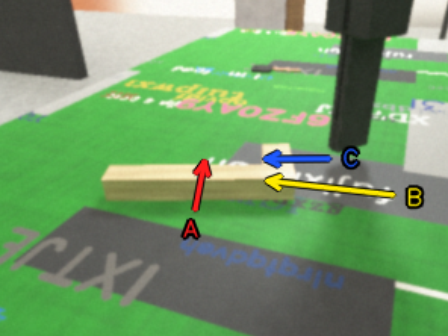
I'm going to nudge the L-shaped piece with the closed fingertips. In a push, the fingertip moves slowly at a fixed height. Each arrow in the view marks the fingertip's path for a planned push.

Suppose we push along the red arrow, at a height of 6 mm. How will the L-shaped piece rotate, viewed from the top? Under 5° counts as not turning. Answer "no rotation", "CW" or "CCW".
CW
